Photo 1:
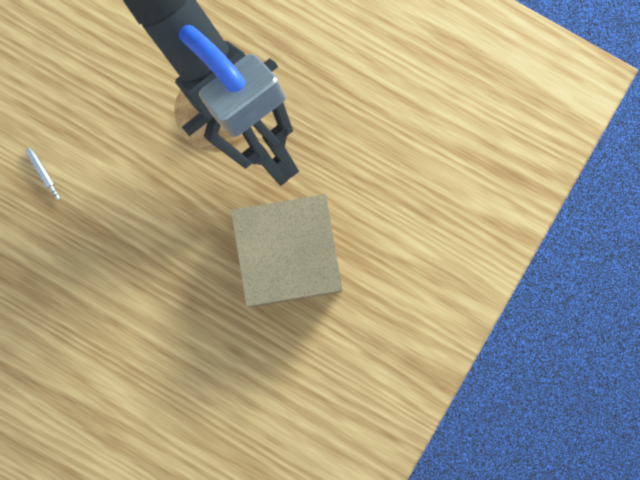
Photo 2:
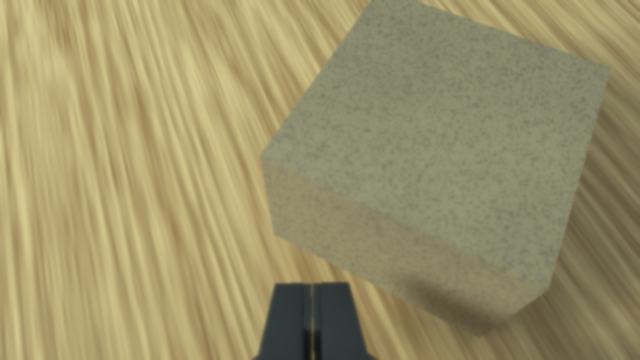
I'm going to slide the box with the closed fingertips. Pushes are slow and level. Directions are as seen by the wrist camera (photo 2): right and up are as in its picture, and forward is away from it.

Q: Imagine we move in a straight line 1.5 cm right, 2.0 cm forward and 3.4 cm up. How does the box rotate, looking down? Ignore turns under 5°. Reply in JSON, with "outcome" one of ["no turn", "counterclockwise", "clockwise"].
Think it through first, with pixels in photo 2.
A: The push goes from (312, 304) to (358, 182).
In photo 2, it goes mostly up.
The center of mass is at (427, 158). Projected to the push's height, it's at (430, 150).
The push's line passes left of the center of mass.
Pushing up, left of the center of mass, turns it clockwise.
Answer: {"outcome": "clockwise"}

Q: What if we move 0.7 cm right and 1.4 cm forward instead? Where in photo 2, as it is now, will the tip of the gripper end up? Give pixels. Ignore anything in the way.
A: (335, 292)

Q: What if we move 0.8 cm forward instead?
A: (312, 297)
